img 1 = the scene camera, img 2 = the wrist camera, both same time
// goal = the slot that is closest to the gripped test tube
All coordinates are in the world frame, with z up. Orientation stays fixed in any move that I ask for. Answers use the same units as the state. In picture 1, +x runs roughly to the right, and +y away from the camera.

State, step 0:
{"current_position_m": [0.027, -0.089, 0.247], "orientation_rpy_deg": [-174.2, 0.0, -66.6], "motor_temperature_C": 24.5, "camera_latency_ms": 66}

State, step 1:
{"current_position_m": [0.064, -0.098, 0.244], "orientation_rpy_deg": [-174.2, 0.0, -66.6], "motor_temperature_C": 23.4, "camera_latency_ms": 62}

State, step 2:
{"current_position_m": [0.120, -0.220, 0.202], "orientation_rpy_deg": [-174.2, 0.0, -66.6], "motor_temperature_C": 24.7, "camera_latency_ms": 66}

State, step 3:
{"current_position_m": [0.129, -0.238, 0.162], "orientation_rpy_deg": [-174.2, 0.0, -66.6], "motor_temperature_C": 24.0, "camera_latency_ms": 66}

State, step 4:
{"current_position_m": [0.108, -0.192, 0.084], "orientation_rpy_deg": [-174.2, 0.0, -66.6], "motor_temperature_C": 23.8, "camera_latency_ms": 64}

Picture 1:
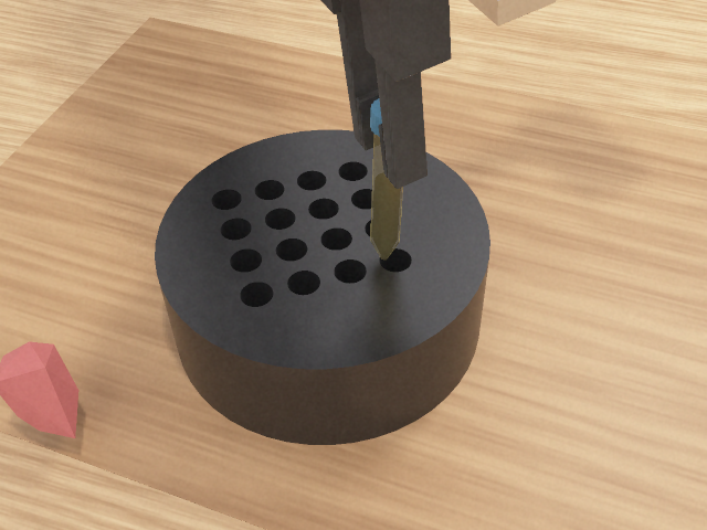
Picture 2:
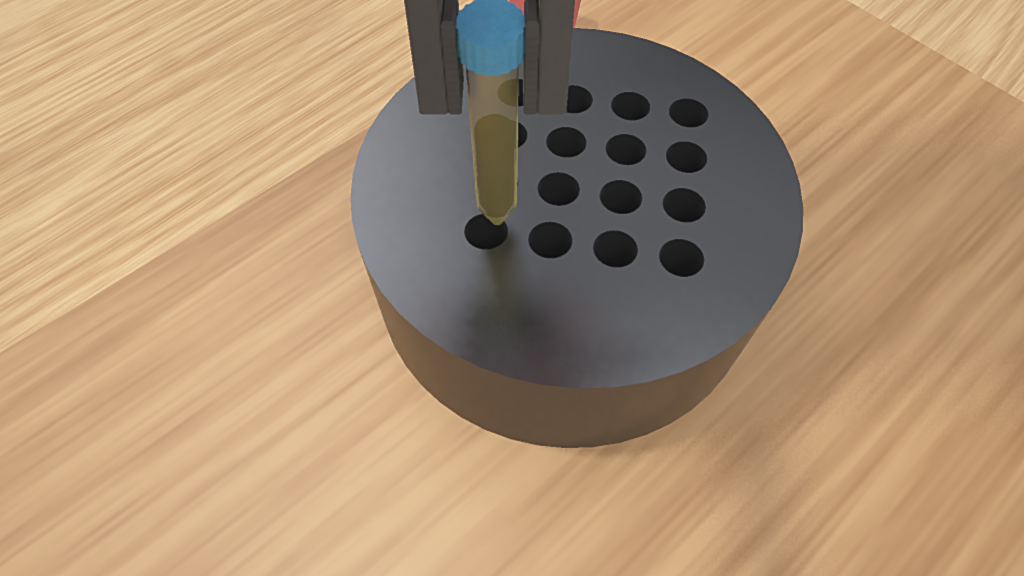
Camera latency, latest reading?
64 ms
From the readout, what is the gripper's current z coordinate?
0.084 m
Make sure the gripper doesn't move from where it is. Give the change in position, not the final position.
[0.000, 0.000, 0.000]
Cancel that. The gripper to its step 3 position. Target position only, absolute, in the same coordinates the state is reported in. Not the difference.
[0.129, -0.238, 0.162]
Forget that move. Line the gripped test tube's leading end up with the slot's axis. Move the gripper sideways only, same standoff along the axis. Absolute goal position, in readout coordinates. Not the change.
[0.112, -0.193, 0.084]
